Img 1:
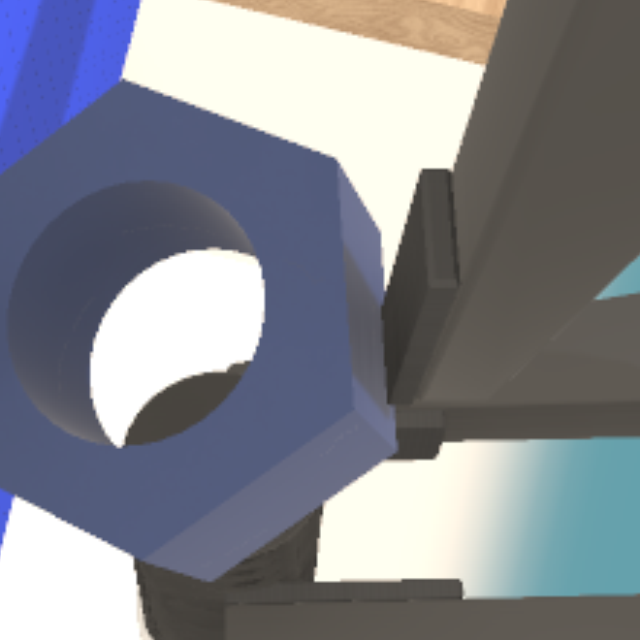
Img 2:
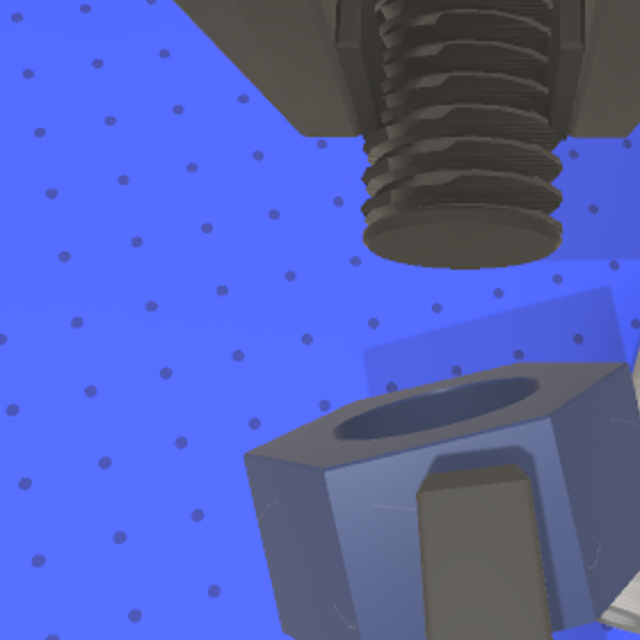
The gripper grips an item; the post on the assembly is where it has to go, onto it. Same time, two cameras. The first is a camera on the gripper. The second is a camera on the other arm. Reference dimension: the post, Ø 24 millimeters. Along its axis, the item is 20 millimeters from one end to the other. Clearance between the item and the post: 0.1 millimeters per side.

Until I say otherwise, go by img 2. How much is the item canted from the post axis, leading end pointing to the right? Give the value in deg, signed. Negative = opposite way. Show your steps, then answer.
Leading end at (437, 407)
10 mm back along its center line: (456, 494)
If it were straight, that would be at (435, 499)
The difference has a component of 21.0 px to the right
At about 9.02 px/mm, that's 21.0 / 9.02 = 2.3 mm
Its tail end leans asin(2.3 / 10) = 13° that way, so its leading end points to the left
=> -13

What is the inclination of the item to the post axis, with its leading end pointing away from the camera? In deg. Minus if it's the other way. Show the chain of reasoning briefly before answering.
If it were straight, the item would be seen about 83° from end-on
It's seen about 100° from end-on
Its tail end leans 100 - 83 = 17° further from the camera, so its leading end points nearer to the camera
=> -17

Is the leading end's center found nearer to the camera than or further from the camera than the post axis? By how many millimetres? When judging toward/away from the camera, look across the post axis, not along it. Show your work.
Img 2: leading end at (437, 407), post at (462, 247)
Img 1: leading end at (201, 364), post at (222, 459)
Let g be the gap along the axis, d the offset away from img 2's camera, and s the offset to the right in img 2
s ≈ -2.6 mm
In img 2 it looks 17.9 mm out along the axis: 0.97 g + 0.25 d = 17.9
In img 1 it looks -2.0 mm across the axis (right is positive): -1.0 d - 0.03 s = -2.0
Solving: g = 17.9 mm, d = 2.1 mm
=> 2.1 mm further

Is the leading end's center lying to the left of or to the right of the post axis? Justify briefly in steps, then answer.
Leading end at (437, 407), post at (462, 247)
Gap along the axis ≈ 17.9 mm
Pushed straight on, it lands at (439, 251)
Its miss has a component of 22.3 px to the left
Scale that way ≈ 8.61 px/mm
Offset = 22.3 / 8.61 = 2.6 mm
=> left

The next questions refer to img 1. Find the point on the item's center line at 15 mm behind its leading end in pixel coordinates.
(152, 326)

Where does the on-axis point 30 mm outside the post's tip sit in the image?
(220, 328)

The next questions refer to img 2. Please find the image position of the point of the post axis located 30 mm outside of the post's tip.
(459, 518)

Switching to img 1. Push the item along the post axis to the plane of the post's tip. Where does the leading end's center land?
(204, 438)
